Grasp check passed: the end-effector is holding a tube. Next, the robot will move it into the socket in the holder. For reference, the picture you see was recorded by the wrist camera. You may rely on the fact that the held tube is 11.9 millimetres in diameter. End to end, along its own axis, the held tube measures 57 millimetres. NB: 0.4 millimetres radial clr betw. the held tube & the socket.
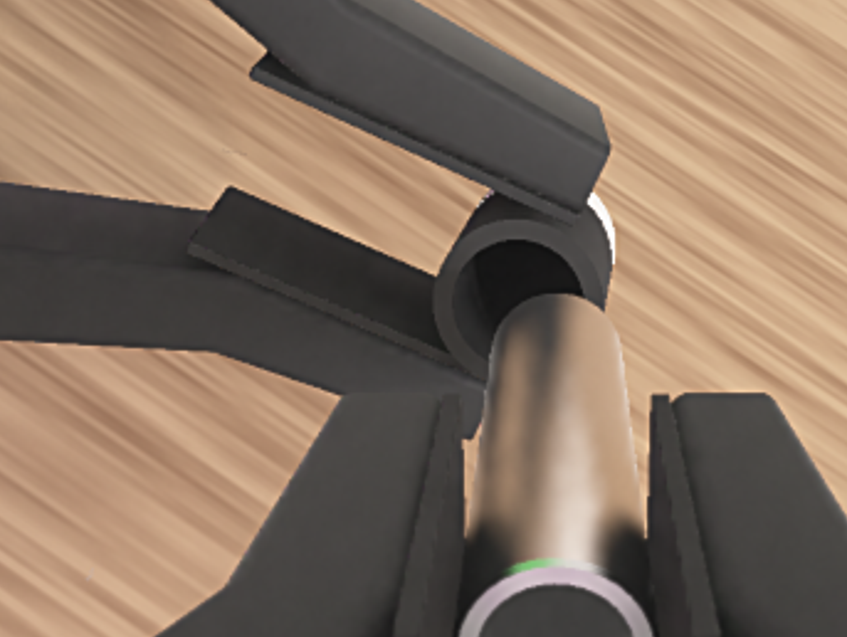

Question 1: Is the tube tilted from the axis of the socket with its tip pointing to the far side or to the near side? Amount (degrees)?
1° to the far side

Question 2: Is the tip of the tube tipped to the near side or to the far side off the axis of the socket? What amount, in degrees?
1° to the far side

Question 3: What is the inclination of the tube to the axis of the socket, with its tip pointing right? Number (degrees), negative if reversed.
-4

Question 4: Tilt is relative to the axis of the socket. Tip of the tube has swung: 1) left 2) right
1

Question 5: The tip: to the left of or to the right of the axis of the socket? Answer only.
Right

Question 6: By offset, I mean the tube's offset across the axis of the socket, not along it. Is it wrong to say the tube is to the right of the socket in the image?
No

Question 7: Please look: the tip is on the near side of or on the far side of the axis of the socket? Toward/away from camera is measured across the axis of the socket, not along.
Far side

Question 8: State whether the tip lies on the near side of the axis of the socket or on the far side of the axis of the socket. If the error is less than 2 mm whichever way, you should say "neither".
neither

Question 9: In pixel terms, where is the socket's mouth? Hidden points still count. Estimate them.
(518, 305)

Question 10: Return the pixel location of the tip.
(556, 357)

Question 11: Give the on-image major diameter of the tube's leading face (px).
130

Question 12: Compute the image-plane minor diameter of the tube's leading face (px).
124

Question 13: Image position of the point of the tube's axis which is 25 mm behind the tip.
(556, 455)

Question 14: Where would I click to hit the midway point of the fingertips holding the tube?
(555, 561)

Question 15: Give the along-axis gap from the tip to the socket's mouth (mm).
8.0

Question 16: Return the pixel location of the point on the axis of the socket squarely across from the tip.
(509, 329)

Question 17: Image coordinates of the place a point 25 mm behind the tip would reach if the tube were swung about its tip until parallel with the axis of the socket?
(530, 455)
